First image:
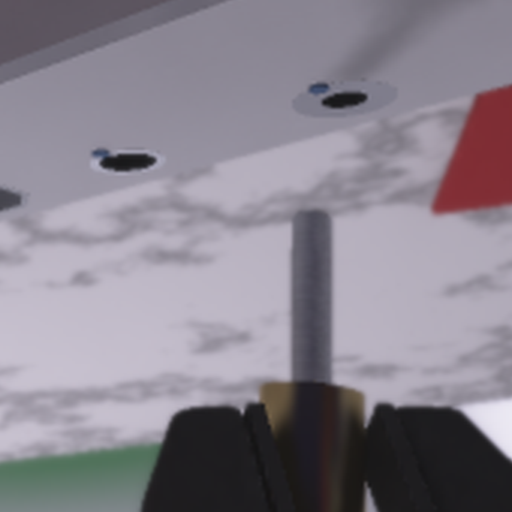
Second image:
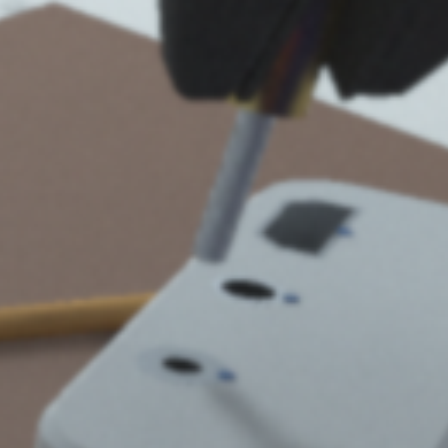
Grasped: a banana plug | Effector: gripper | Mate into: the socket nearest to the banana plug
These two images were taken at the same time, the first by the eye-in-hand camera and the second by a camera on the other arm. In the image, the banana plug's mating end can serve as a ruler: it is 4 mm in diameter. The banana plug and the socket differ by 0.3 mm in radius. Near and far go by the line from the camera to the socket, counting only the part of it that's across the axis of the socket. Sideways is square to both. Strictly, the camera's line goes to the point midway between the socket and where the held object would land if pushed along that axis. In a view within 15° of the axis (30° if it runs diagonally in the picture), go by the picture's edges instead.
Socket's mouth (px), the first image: (344, 99)
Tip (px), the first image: (312, 213)
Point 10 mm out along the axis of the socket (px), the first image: (358, 193)
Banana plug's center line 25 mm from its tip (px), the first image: (311, 466)
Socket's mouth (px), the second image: (181, 366)
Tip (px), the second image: (207, 260)
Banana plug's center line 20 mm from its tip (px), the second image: (267, 85)
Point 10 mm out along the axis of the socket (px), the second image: (199, 282)
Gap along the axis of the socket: 10.6 mm
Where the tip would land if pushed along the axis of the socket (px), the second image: (188, 347)
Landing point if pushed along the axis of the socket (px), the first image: (298, 116)
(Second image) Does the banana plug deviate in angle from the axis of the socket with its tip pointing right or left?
Left
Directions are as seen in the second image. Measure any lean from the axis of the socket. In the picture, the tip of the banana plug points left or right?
left
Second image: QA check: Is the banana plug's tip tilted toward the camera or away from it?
The tip is tilted 4° toward the camera.
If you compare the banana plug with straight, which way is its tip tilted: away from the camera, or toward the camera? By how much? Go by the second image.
Toward the camera, 4 degrees
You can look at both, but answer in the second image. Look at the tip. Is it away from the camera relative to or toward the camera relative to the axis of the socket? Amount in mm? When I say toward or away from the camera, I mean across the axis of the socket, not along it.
Away, 5.7 mm
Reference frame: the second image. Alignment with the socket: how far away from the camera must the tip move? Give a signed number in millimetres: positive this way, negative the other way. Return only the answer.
-5.7
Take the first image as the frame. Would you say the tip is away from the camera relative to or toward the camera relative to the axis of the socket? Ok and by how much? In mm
Away, 3.3 mm
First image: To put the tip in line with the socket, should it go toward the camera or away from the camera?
Toward
